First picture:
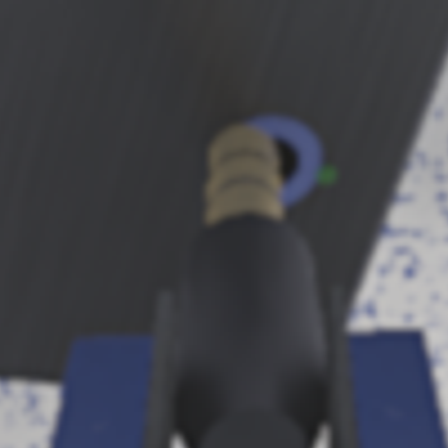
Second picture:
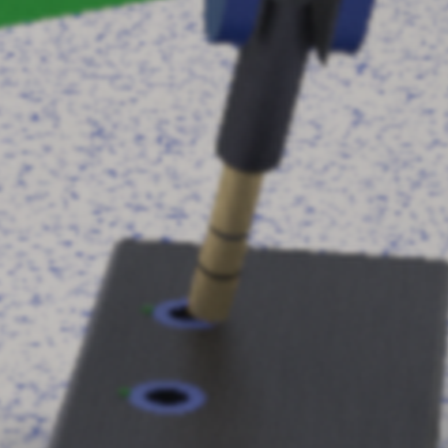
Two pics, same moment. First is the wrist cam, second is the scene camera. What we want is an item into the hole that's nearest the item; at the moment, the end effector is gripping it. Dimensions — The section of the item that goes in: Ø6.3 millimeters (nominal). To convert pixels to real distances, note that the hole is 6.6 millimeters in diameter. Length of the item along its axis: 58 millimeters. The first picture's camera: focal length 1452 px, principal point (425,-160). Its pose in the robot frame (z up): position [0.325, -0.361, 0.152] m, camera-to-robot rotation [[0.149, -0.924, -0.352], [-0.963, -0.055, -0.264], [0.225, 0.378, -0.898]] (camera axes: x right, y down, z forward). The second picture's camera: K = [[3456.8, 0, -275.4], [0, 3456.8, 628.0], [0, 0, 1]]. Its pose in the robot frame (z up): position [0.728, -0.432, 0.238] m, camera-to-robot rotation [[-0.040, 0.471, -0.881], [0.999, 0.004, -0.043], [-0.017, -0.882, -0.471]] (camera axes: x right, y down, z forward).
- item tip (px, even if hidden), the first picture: (243,154)
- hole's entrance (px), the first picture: (267,164)
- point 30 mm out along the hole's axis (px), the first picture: (314,380)
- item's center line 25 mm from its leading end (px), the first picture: (246,250)
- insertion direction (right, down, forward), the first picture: [-0.22, -0.38, 0.90]
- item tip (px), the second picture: (207,313)
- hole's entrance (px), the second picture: (188,314)
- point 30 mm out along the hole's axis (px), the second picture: (198,125)
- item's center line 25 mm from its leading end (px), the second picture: (241,181)
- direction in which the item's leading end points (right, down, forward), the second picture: [-0.10, 0.71, 0.70]
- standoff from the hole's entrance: 0.8 mm
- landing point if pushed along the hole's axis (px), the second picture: (207,318)
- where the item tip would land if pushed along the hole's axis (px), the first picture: (242,149)
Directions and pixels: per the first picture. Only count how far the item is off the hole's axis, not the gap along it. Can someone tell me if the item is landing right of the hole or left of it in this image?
It's landing left of it.
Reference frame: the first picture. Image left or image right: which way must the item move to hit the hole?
Image right
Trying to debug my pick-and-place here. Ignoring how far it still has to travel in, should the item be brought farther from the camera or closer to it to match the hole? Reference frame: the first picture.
Farther
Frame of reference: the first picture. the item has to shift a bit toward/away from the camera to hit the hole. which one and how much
away, 2.3 mm
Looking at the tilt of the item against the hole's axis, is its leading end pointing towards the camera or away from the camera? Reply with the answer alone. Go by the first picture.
away
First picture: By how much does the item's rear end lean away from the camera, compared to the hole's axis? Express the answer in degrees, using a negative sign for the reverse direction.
-18
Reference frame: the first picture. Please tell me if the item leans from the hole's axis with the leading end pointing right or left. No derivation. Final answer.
right
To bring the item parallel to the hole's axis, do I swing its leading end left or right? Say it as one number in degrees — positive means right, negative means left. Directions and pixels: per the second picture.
9
